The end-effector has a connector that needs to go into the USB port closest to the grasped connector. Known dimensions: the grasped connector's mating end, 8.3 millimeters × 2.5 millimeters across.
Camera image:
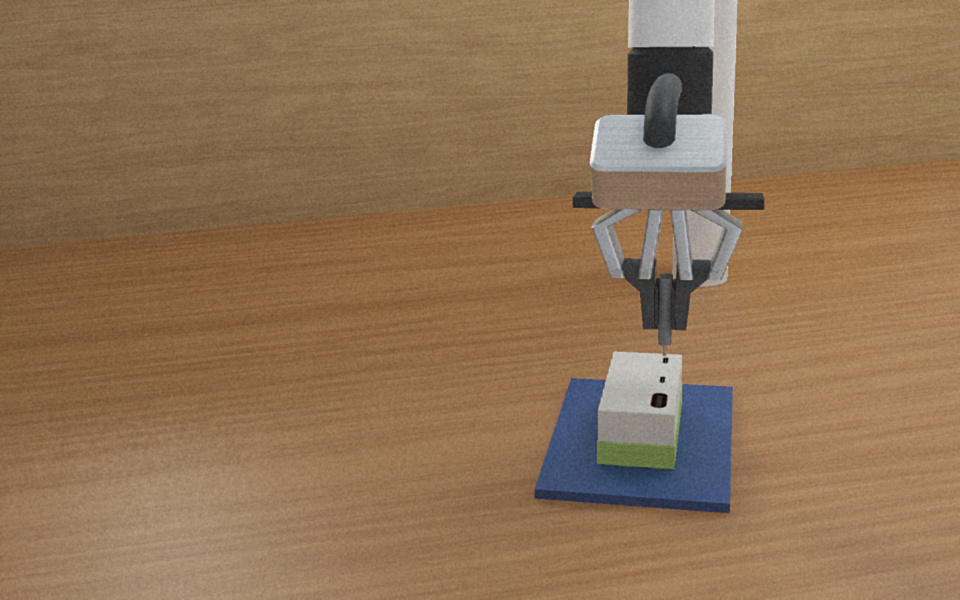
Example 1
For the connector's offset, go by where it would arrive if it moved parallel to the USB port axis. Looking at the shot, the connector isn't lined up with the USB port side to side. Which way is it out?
Right
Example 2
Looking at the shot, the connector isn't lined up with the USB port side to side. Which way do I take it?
Left
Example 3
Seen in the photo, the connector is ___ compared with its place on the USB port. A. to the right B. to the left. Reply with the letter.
A
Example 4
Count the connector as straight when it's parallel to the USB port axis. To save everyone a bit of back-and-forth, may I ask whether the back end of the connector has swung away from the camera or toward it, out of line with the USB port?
Away
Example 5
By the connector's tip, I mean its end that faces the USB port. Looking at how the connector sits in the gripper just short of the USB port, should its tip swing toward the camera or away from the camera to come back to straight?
Its tip should swing 7.1° away from the camera.
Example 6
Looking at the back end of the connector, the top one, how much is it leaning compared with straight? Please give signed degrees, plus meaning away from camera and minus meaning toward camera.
+7.1°
